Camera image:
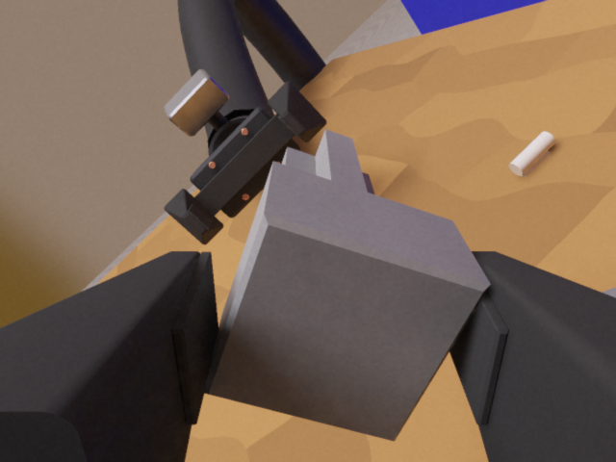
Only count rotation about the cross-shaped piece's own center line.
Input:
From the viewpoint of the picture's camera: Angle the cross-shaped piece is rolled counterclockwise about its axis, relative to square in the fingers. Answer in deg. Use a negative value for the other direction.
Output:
-19
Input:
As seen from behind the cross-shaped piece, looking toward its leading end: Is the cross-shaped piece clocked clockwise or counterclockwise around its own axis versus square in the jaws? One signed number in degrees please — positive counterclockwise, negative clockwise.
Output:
-19
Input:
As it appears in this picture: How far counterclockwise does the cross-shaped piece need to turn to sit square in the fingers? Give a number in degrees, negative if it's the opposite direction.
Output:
19
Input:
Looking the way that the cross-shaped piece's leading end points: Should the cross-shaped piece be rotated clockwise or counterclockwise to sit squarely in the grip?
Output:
Counterclockwise
